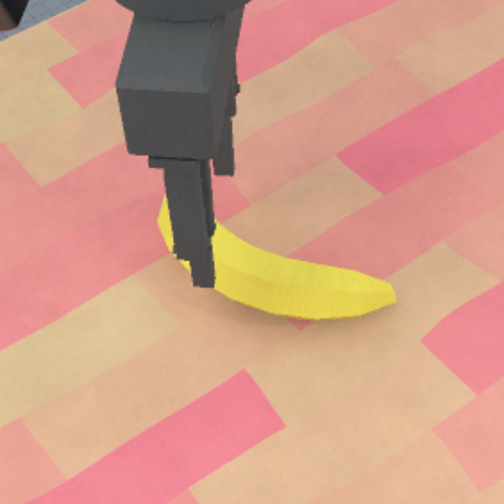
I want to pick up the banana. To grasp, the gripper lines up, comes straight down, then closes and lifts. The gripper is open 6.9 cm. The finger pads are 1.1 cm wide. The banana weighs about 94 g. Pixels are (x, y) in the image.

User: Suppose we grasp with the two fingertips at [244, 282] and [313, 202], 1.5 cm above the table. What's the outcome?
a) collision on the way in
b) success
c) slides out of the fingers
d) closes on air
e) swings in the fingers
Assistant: a
